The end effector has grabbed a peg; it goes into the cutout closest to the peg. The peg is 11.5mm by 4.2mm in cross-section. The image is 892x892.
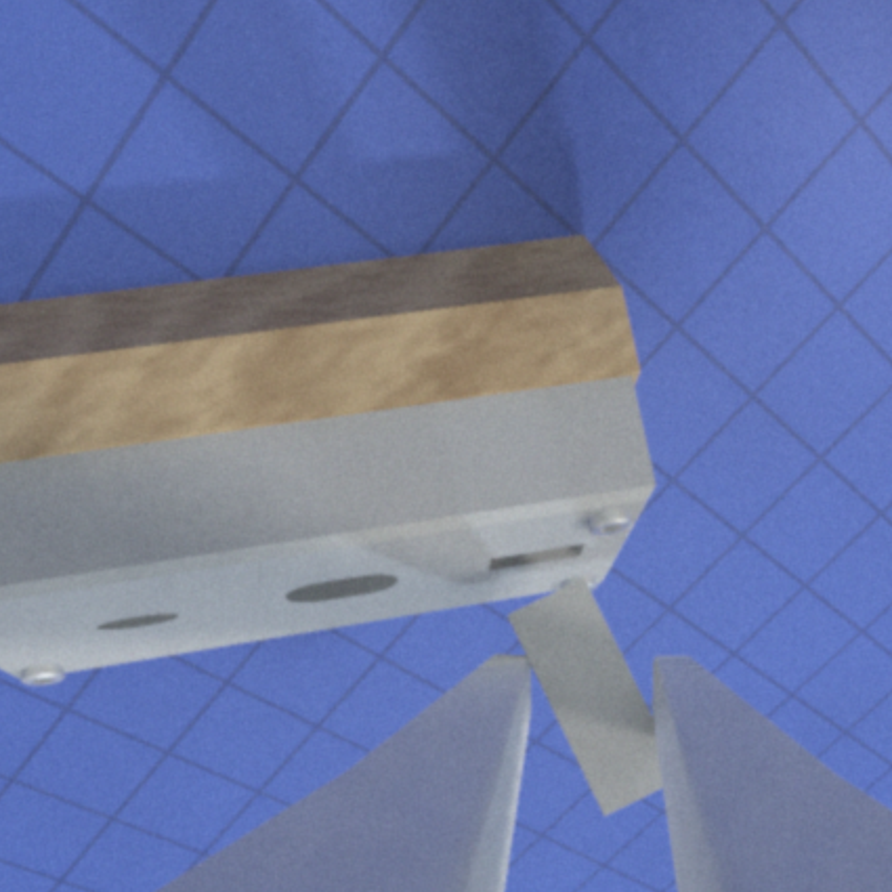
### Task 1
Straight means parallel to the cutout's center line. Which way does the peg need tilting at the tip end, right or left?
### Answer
Right

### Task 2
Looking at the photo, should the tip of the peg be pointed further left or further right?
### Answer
It should be pointed further right.

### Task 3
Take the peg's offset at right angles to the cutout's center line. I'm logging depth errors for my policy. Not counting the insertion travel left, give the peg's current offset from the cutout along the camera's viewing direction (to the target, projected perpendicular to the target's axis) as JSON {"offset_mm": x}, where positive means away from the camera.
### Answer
{"offset_mm": -2}

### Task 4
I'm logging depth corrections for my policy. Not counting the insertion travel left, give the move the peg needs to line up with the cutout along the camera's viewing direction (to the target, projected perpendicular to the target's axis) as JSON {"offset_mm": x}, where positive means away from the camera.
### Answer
{"offset_mm": 2}

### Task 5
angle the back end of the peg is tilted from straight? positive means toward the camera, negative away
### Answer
-2.4°
